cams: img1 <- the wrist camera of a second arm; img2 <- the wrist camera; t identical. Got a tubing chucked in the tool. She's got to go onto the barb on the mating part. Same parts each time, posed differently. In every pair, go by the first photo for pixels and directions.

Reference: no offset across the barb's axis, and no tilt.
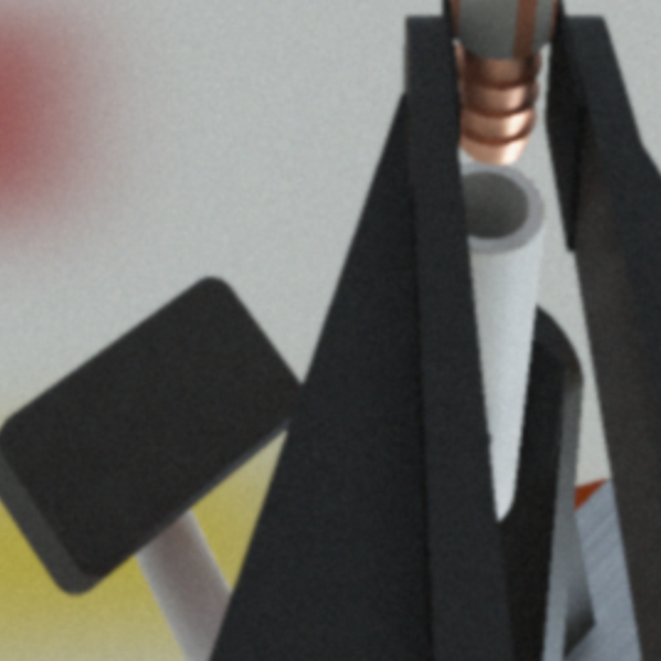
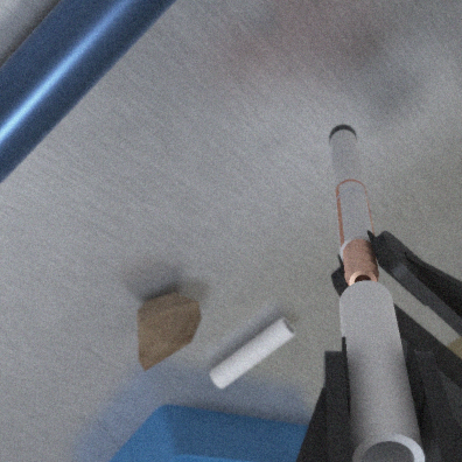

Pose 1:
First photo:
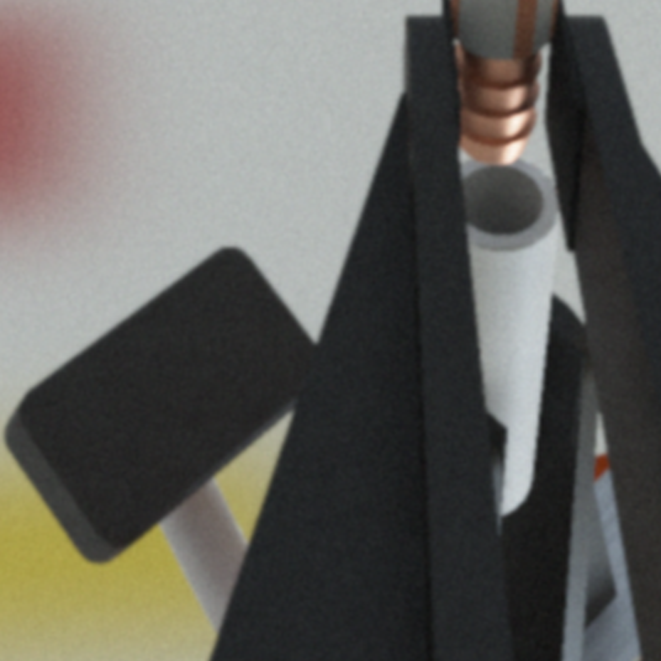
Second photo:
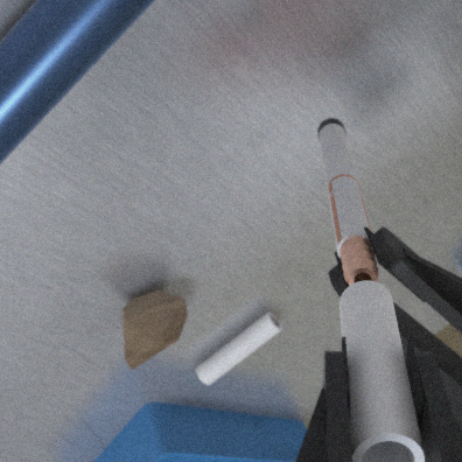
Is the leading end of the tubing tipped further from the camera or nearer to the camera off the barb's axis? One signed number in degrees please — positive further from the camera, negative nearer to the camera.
-2
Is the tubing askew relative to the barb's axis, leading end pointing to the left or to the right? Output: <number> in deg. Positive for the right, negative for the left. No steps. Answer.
-1
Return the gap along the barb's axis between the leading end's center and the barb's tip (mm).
7.5 mm

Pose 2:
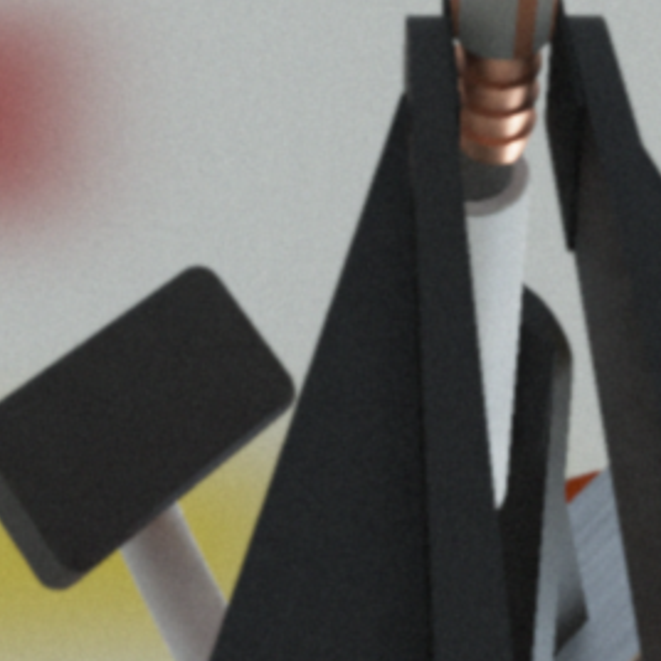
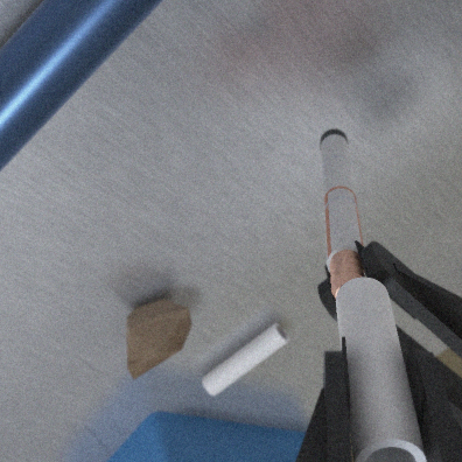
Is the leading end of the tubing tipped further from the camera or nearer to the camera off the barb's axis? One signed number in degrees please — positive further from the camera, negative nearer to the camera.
3
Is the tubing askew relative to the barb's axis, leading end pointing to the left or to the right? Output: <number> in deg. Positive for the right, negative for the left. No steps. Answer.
-1
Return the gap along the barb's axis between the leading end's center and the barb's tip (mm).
2.4 mm

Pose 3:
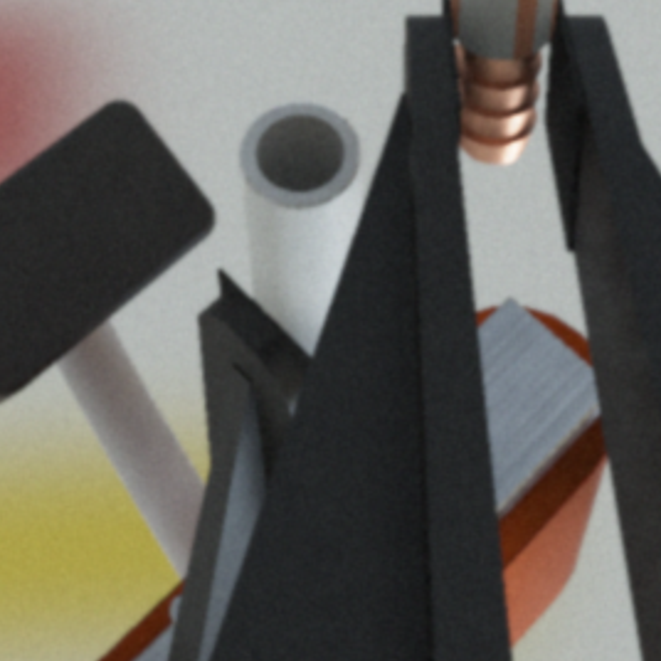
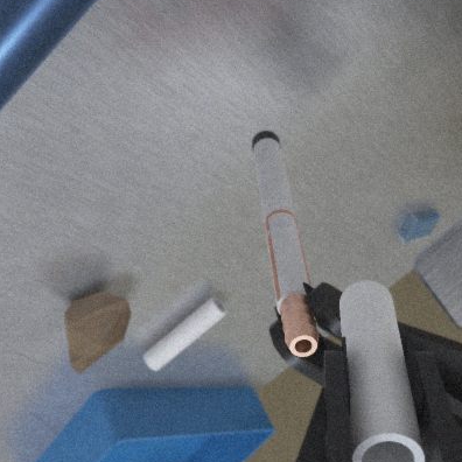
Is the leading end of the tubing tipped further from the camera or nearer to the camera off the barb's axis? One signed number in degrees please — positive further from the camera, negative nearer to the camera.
-10
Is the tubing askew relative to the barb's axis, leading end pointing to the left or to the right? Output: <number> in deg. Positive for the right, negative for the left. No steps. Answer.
0
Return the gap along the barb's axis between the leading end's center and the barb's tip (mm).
1.1 mm

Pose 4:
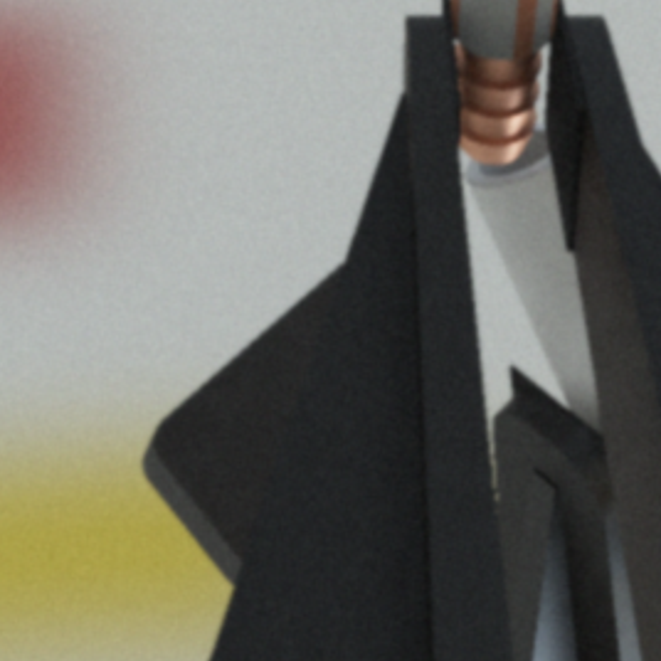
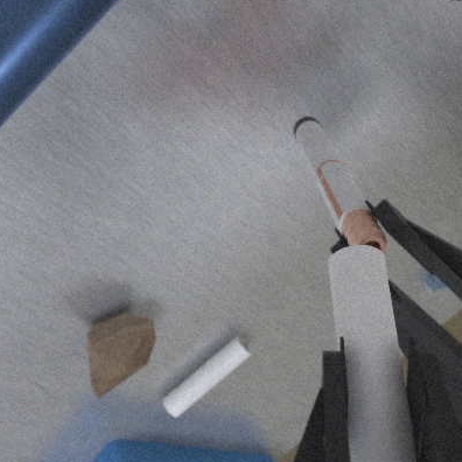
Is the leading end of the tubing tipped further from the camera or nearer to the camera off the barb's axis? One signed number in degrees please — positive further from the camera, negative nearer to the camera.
22
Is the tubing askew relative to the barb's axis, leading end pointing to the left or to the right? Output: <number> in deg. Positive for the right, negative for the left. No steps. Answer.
-27
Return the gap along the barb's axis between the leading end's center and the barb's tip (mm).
5.9 mm

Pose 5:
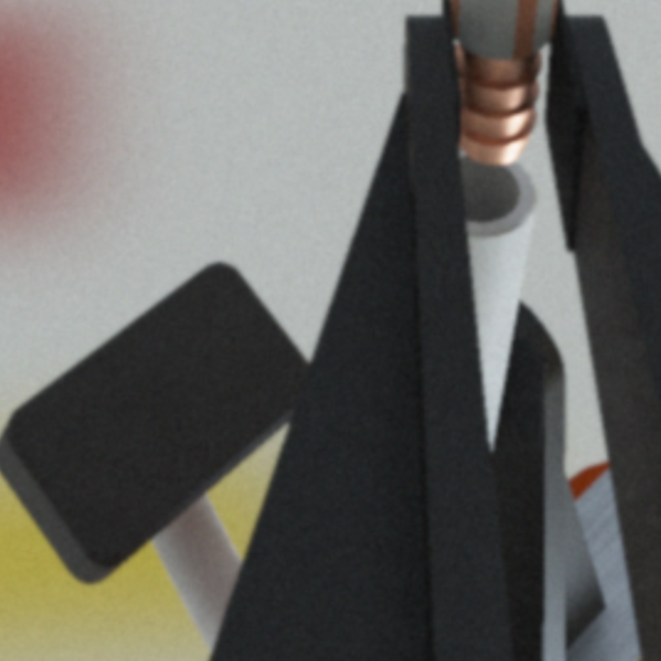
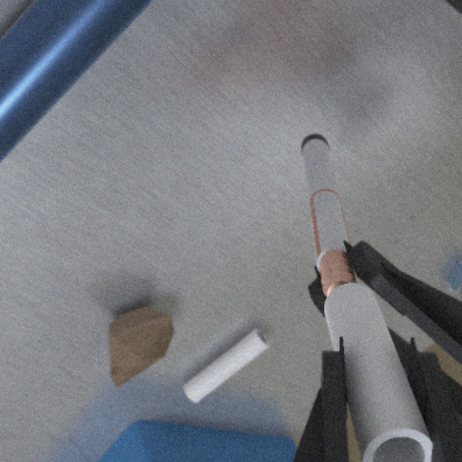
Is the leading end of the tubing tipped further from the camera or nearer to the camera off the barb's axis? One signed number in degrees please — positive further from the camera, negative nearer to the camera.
2
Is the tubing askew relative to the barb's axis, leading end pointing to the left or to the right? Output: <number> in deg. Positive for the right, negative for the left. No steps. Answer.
3
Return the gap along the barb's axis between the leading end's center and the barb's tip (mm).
6.2 mm
